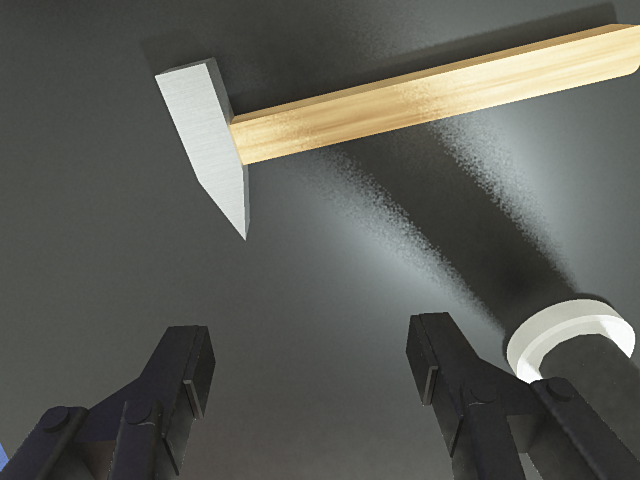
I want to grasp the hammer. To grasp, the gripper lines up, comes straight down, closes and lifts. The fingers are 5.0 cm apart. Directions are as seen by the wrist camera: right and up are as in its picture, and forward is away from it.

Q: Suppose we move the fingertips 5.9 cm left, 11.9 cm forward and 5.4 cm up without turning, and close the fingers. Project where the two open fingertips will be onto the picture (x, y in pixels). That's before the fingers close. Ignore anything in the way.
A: (166, 189) and (255, 186)

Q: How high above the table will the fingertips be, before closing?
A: 1.2 cm

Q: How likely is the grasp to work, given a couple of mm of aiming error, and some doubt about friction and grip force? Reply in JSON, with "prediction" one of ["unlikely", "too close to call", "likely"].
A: {"prediction": "likely"}

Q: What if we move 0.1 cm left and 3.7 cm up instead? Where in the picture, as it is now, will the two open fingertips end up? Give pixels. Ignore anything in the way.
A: (207, 198) and (403, 190)

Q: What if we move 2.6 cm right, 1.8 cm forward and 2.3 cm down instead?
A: (316, 405) and (480, 395)
